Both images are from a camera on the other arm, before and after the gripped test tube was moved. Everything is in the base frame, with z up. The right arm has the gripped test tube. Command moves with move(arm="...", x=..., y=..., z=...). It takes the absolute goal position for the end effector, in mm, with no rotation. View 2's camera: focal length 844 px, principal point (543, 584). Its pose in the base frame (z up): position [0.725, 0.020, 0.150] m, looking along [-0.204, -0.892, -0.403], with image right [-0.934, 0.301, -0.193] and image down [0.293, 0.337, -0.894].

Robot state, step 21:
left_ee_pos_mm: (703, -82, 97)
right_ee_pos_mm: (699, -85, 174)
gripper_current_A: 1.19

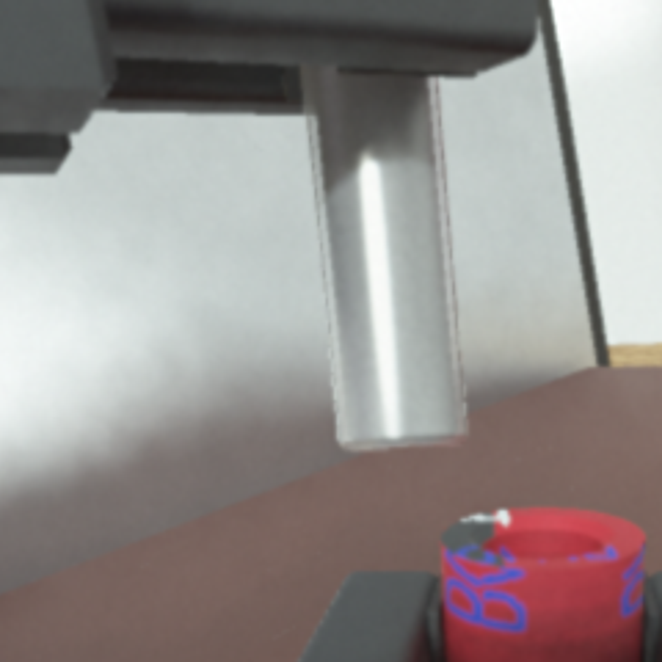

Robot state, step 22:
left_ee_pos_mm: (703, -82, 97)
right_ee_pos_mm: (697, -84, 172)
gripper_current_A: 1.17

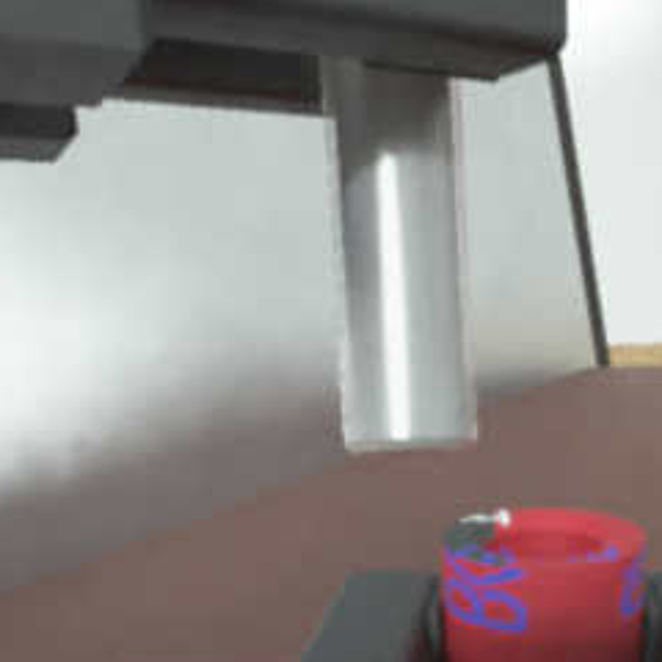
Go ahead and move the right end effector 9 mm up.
move(arm="right", x=697, y=-84, z=181)
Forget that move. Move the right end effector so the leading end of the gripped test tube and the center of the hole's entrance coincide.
move(arm="right", x=684, y=-89, z=157)
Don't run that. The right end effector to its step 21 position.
move(arm="right", x=699, y=-85, z=174)
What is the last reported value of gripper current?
1.17 A
